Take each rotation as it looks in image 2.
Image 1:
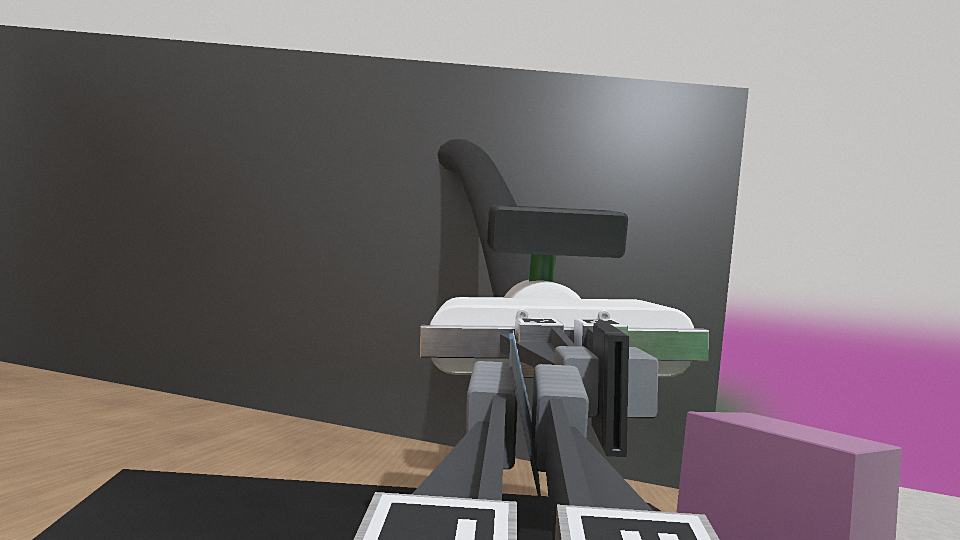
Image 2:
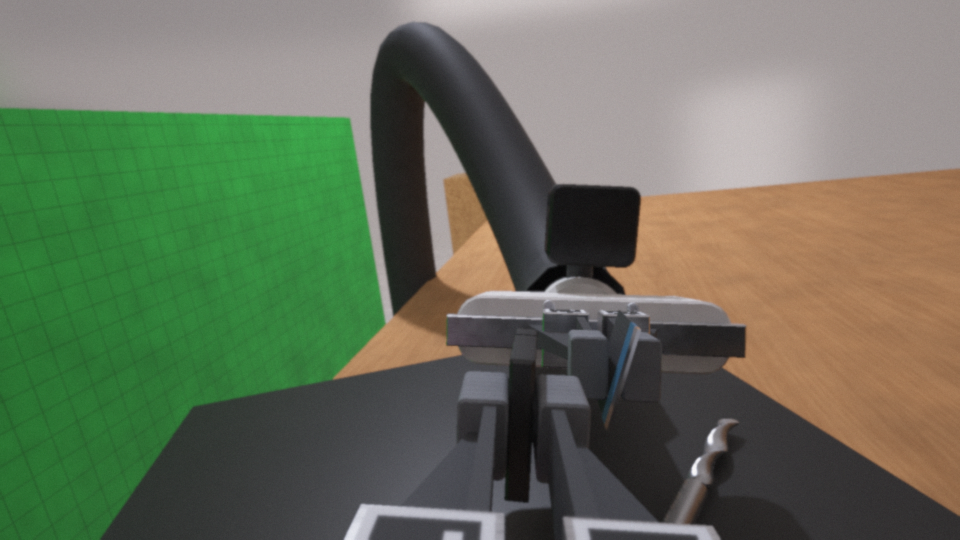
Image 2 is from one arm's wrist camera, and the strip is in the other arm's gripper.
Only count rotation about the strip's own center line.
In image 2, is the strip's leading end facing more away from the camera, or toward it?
Toward

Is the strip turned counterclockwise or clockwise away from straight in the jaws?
Clockwise
